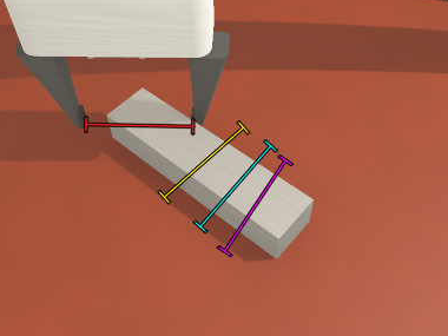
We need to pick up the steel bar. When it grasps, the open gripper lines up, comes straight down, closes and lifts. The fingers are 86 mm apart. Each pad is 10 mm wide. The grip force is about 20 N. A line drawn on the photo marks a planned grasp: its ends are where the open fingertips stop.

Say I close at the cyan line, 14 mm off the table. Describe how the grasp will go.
It swings in the fingers, since they grip too far from its center of mass.
